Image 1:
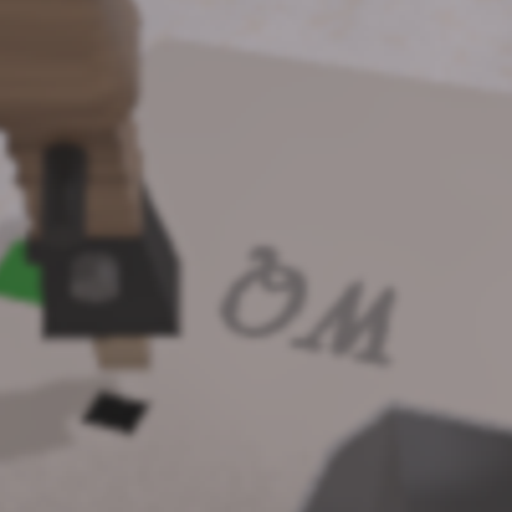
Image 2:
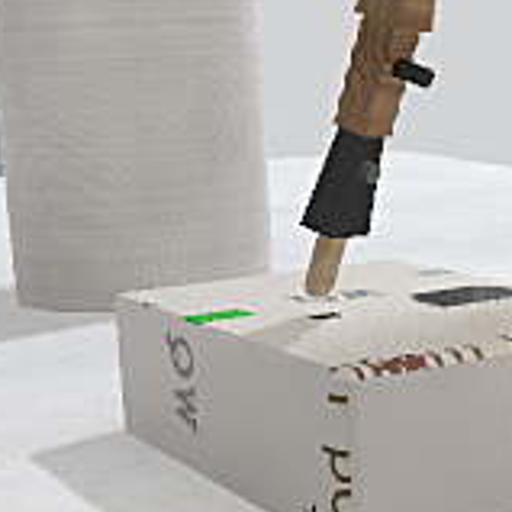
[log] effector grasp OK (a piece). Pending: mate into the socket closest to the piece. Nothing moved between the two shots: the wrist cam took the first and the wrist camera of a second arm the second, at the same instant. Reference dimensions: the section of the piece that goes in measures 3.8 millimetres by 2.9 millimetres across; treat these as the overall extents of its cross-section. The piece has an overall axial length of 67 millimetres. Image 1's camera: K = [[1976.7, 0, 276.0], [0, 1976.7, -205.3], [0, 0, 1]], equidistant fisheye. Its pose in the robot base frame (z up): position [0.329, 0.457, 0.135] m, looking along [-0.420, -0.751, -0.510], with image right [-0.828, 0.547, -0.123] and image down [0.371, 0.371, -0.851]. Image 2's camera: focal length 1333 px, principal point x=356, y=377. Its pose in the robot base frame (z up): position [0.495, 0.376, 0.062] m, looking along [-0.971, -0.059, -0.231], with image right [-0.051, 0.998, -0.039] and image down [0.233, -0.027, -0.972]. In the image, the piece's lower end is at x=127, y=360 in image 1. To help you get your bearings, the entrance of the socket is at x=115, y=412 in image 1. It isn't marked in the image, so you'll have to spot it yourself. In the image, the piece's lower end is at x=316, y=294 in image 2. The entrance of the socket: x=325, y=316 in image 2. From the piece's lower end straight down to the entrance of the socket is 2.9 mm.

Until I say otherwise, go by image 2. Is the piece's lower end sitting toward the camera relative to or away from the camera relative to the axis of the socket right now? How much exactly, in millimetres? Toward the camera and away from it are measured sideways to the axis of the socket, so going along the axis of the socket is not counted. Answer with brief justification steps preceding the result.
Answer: Image 2: leading end at x=316, y=294, socket at x=325, y=316
Image 1: leading end at x=127, y=360, socket at x=115, y=412
Let g be the gap along the axis, d the offset away from image 2's camera, and s the offset to the right in image 2
s ≈ -1.3 mm
In image 2 it looks 3.3 mm out along the axis: 0.98 g + 0.19 d = 3.3
In image 1 it looks 1.9 mm across the axis (right is positive): 0.92 d + 0.4 s = 1.9
Solving: g = 2.9 mm, d = 2.6 mm
Answer: away, 2.6 mm
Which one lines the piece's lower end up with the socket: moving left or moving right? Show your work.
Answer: Leading end at x=316, y=294, socket at x=325, y=316
Gap along the axis ≈ 2.9 mm
Pushed straight in, it lands at x=317, y=313
Its miss has a component of 8.6 px left
Scale that way ≈ 6.56 px/mm
Offset = 8.6 / 6.56 = 1.3 mm
Answer: right
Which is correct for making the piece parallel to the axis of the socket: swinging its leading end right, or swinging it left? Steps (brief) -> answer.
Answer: Leading end at x=316, y=294
30 mm back along its center line: x=369, y=104
If it were straight, that would be at x=306, y=94
The difference has a component of 61.8 px right
At about 6.83 px/mm, that's 61.8 / 6.83 = 9.0 mm
Its top leans asin(9.0 / 30) = 17° that way, so its leading end points left
Answer: right
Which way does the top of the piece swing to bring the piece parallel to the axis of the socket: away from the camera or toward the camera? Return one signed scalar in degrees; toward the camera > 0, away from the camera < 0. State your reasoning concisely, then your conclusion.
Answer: If it were straight, the piece would be seen about 80° from end-on
It's seen about 73° from end-on
Its top leans 80 - 73 = 7° toward the camera, so its leading end points away from the camera
Answer: -7
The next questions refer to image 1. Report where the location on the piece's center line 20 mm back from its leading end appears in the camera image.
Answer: x=97, y=238
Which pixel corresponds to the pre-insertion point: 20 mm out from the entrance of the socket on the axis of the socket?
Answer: x=64, y=222
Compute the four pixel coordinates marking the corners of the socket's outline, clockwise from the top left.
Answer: x=100, y=390, x=151, y=403, x=131, y=435, x=80, y=422
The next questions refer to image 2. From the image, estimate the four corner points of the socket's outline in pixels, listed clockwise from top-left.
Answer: x=307, y=316, x=332, y=312, x=343, y=315, x=318, y=319
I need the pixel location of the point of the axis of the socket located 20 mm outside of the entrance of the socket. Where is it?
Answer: x=319, y=183
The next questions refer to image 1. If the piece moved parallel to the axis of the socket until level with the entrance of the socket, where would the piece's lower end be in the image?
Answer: x=133, y=385
